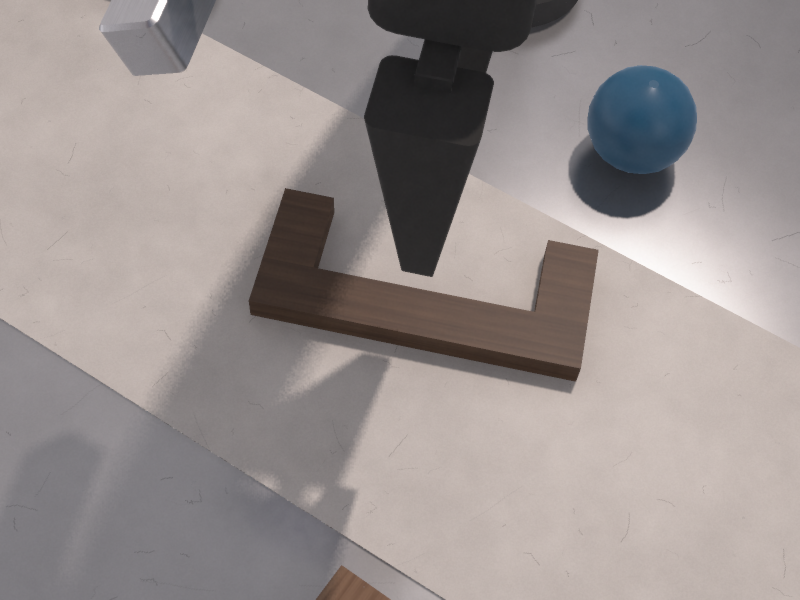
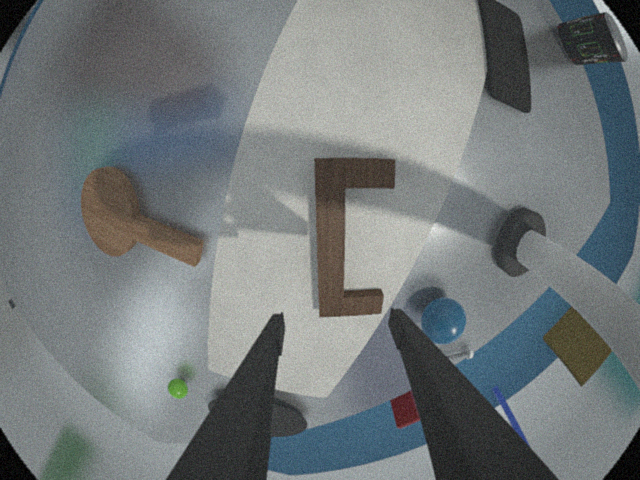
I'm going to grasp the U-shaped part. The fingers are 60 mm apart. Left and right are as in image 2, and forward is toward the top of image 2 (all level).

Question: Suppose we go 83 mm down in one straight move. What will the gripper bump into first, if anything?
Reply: Nothing
